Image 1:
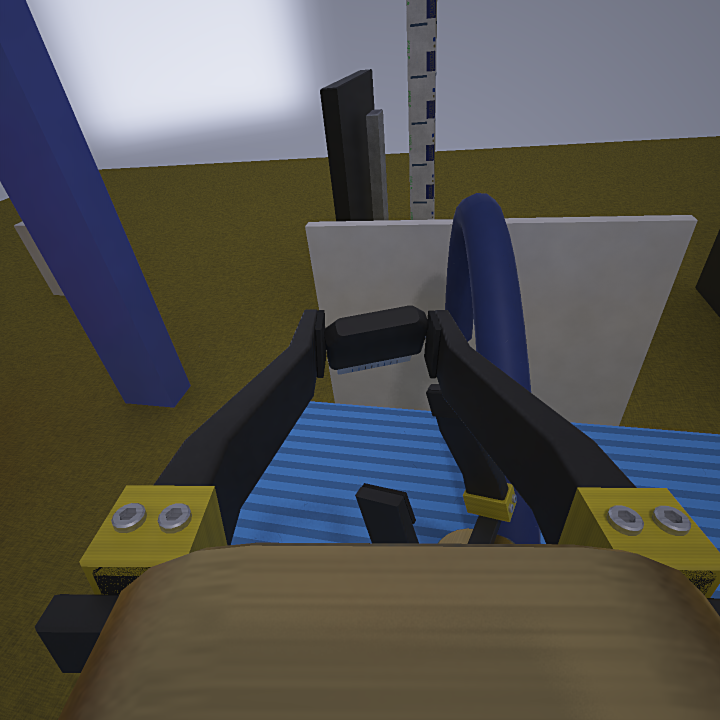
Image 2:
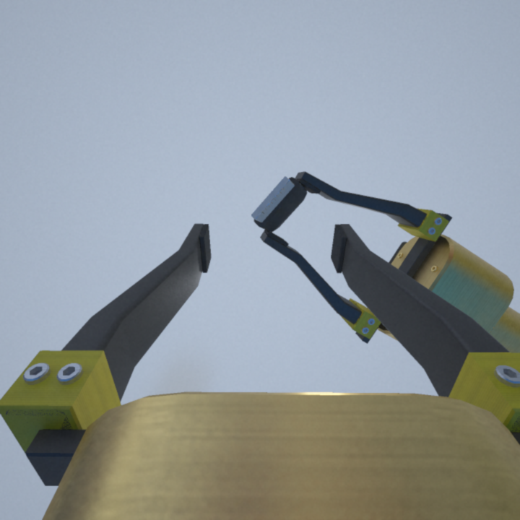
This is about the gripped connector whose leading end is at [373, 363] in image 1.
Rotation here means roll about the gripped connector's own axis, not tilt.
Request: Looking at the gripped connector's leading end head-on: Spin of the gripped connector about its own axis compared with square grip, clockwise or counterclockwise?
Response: clockwise
